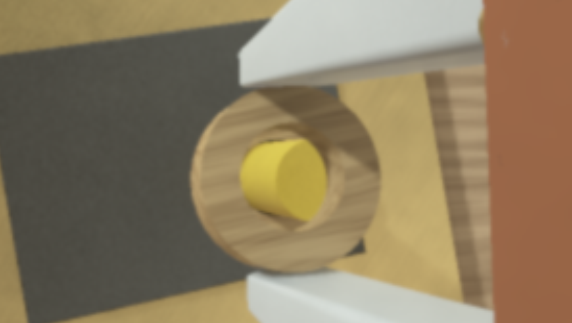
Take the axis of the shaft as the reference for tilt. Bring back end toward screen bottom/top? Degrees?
Toward screen bottom, 6°

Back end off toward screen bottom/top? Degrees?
Toward screen top, 6°

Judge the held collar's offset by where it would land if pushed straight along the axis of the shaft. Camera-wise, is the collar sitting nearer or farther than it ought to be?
nearer

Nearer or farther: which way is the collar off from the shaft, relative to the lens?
Nearer
